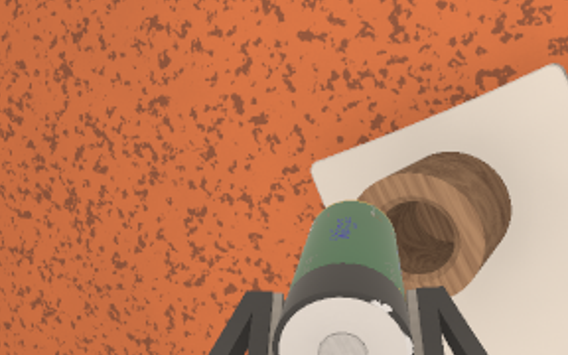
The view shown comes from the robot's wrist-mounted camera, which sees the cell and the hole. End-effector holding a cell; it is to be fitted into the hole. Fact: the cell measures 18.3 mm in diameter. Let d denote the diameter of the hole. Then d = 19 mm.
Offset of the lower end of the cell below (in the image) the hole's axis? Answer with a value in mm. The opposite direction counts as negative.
-4
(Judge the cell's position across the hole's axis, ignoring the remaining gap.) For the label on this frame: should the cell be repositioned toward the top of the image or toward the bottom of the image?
Bottom
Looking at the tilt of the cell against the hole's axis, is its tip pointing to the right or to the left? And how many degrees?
left, 20.4°
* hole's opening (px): [413, 239]
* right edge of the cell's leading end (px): [395, 240]
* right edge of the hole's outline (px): [453, 242]
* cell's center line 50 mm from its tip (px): [345, 316]
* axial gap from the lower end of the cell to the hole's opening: 19 mm
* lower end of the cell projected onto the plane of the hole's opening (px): [382, 220]
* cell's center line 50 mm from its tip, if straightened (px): [232, 308]
